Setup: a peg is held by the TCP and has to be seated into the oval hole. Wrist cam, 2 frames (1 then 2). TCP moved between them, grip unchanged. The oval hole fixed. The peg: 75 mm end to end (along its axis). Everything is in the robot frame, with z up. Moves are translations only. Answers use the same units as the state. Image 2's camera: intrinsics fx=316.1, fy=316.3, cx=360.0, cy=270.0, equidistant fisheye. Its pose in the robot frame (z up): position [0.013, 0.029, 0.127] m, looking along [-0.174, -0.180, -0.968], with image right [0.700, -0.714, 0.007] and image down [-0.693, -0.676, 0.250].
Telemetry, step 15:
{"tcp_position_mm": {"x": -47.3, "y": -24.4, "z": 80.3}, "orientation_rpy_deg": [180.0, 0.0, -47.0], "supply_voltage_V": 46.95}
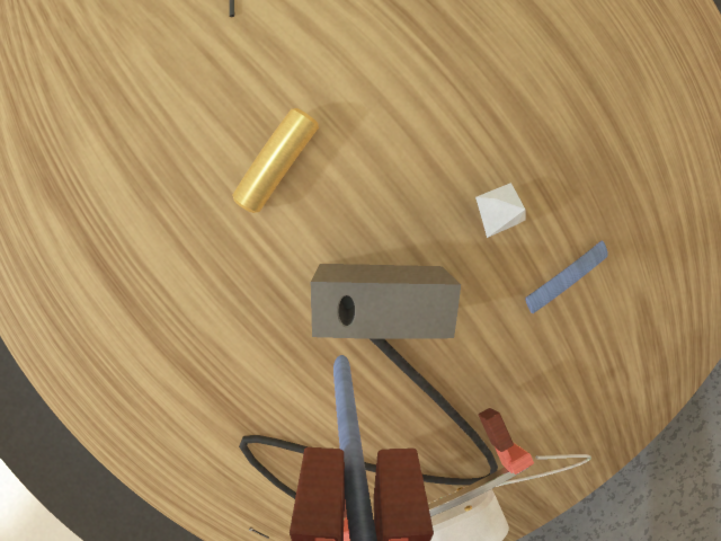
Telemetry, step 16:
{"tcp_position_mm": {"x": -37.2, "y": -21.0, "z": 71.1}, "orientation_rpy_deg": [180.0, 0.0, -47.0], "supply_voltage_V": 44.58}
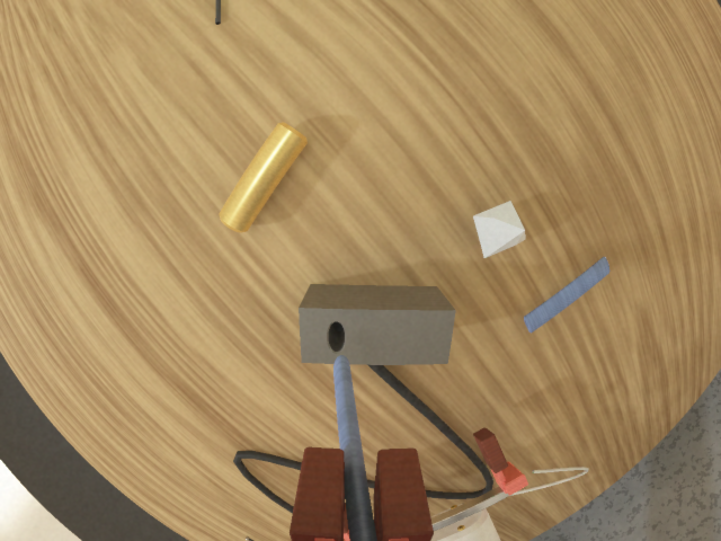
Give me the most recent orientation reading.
[180.0, 0.0, -47.0]
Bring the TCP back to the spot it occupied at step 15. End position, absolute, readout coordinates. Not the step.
{"x": -47.3, "y": -24.4, "z": 80.3}
